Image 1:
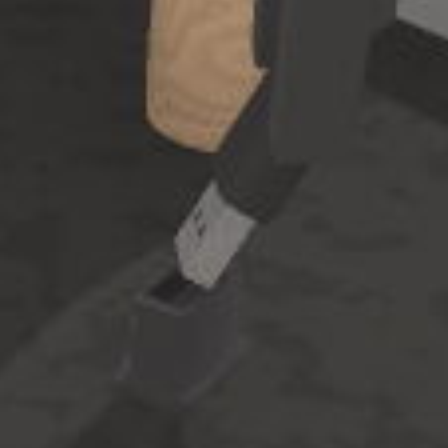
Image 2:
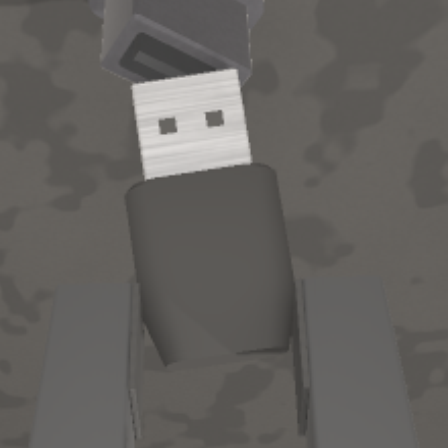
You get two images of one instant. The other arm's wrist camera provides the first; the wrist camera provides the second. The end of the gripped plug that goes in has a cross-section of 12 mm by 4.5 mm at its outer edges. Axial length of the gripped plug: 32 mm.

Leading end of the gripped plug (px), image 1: (191, 264)
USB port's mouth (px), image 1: (188, 279)
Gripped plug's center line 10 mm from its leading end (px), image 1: (230, 204)
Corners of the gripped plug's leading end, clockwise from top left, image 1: (174, 239), (201, 253), (210, 291), (181, 276)
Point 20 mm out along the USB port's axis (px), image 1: (197, 147)
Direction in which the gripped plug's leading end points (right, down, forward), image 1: [-0.50, 0.79, 0.35]
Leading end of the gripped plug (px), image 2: (183, 83)
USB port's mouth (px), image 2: (176, 71)
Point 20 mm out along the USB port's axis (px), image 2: (176, 190)
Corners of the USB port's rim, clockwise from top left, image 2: (139, 30), (235, 77), (210, 109), (116, 64)
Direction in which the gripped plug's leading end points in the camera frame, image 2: [-0.13, -0.98, 0.17]
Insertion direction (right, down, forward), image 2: [0.04, -0.79, 0.61]
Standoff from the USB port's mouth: 1.8 mm
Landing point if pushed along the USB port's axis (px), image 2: (183, 73)
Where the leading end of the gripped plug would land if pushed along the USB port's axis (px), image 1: (190, 276)
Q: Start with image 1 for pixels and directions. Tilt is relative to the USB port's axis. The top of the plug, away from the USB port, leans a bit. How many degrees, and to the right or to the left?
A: 27.6° to the right
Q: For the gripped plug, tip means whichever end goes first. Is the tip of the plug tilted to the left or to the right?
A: The tip is tilted to the left.
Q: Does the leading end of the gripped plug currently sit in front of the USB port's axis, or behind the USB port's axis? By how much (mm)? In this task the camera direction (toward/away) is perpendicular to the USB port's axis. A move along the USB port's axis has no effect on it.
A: 0.9 mm behind
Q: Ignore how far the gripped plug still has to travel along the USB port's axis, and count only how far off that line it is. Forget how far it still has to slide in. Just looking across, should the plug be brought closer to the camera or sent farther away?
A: closer
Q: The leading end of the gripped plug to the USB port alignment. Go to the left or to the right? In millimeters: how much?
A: 0.3 mm left
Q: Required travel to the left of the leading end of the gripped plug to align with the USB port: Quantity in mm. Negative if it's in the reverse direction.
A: 0.3
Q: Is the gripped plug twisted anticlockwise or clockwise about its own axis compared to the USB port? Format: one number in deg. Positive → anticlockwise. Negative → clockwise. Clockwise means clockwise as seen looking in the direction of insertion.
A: 33.7
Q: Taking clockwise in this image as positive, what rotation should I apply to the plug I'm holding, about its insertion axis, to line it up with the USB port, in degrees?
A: +33.7°
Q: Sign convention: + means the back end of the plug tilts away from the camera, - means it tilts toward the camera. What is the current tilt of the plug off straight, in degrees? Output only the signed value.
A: +10.8
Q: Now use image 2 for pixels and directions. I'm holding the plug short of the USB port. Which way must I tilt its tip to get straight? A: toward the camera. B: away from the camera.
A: B
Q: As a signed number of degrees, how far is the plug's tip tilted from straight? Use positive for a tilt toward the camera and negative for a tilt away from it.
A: +28.5°
